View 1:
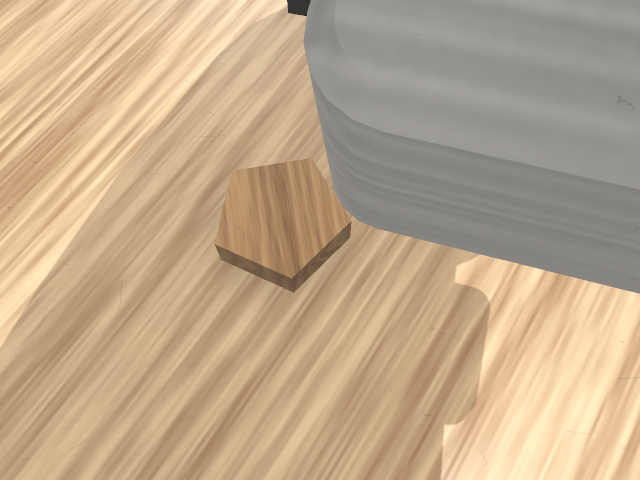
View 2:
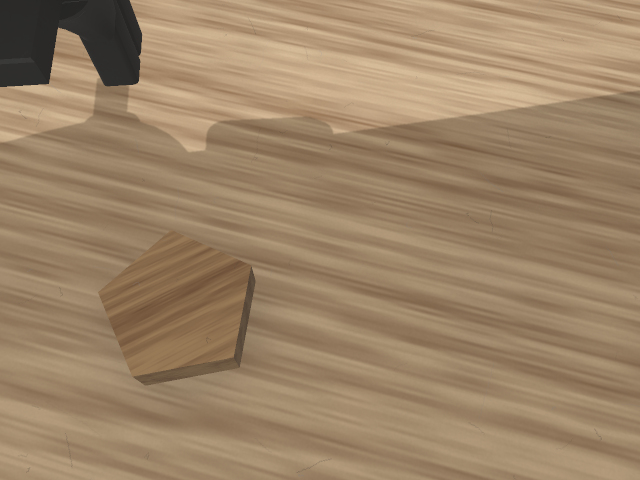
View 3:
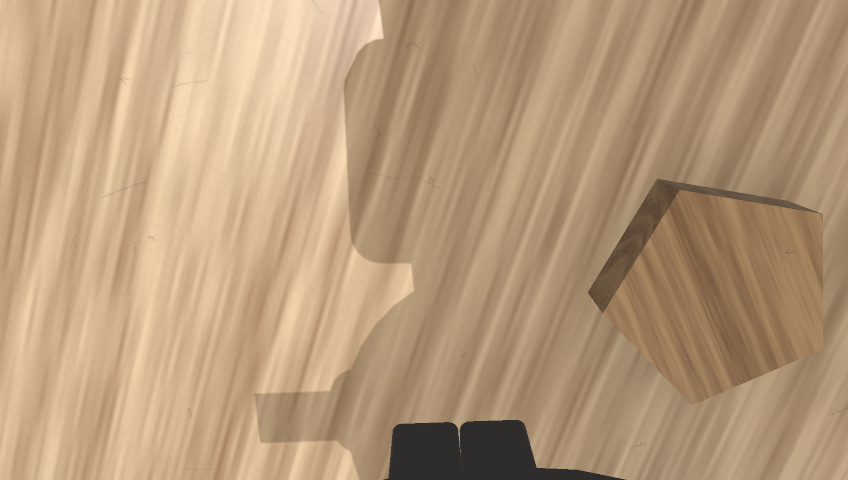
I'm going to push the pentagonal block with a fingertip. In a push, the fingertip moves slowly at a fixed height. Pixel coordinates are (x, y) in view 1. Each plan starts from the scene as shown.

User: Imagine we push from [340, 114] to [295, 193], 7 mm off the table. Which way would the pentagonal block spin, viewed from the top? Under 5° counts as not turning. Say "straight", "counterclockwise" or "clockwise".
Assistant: straight

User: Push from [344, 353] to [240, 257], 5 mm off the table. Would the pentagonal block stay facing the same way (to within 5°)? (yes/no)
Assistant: no

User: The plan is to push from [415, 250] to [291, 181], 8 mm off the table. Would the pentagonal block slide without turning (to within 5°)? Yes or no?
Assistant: No

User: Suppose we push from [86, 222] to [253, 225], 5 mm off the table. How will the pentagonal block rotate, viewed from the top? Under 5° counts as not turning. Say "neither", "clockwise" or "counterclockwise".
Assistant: neither

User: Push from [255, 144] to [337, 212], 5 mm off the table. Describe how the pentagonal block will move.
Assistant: It slides, and turns clockwise by about 40° (seen from above).

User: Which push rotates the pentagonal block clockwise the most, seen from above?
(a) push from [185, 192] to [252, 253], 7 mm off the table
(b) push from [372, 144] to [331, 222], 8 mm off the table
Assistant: (b)
